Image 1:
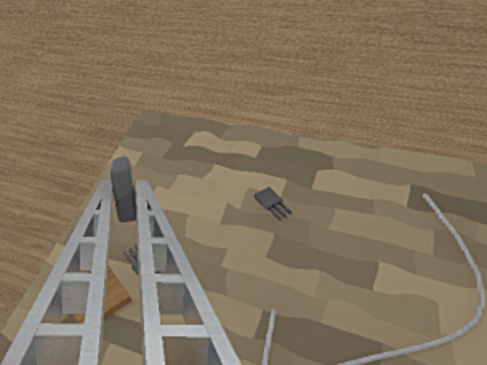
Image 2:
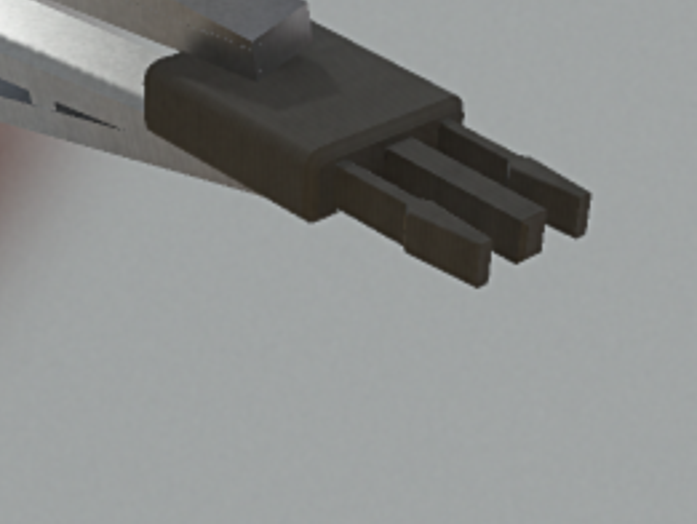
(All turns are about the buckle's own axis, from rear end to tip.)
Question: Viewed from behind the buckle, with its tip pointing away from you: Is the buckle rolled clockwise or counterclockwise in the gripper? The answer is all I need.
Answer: Counterclockwise

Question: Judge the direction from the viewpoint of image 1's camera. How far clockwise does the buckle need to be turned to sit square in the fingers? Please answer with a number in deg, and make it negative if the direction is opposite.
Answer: 10
